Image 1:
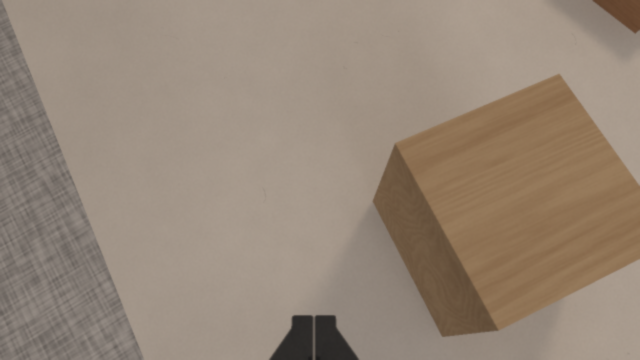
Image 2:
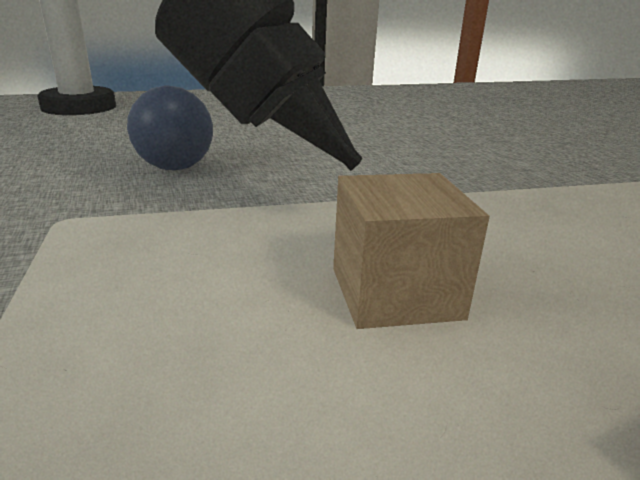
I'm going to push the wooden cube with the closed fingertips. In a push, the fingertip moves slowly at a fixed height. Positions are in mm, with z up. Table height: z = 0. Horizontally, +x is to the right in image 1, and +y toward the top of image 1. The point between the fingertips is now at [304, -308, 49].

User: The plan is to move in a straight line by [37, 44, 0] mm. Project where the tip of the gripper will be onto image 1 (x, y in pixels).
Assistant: [434, 174]

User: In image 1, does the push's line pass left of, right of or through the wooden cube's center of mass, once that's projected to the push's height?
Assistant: Left of it

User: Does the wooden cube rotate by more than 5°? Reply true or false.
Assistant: true
